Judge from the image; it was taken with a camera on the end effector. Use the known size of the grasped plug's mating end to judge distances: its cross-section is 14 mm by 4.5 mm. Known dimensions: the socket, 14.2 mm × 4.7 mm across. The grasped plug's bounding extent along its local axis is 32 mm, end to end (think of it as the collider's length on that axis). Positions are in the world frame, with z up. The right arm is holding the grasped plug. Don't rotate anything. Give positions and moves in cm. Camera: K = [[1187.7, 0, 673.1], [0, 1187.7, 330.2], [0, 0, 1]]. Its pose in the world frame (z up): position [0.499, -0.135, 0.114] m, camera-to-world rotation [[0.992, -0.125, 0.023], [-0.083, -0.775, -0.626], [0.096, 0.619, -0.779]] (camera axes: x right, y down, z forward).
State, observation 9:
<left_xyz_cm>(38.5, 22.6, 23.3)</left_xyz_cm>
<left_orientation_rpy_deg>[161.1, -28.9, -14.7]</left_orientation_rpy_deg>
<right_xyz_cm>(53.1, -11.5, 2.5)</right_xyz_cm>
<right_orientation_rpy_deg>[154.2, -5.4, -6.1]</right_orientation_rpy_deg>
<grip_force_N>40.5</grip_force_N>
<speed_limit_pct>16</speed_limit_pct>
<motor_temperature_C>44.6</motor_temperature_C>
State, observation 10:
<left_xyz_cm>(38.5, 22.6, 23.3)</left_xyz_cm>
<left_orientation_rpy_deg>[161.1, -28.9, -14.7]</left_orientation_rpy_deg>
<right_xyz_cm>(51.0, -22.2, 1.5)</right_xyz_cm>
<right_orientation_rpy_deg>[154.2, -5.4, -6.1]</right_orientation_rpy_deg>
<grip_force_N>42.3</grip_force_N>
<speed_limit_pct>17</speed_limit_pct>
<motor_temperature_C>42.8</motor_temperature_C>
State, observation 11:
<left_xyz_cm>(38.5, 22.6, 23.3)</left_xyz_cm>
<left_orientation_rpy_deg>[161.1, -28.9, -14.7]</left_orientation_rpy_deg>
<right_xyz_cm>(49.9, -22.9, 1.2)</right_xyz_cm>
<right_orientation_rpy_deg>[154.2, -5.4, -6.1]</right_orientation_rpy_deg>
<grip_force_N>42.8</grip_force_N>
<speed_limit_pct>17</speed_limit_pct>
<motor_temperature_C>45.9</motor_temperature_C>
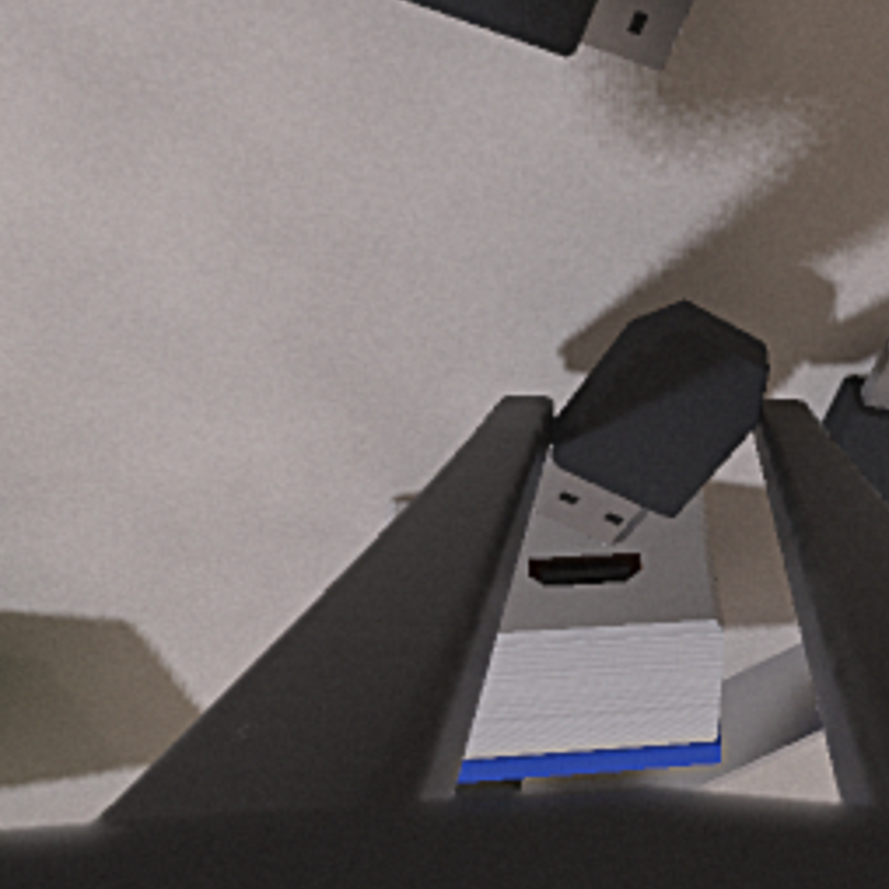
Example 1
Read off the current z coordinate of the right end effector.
1.2
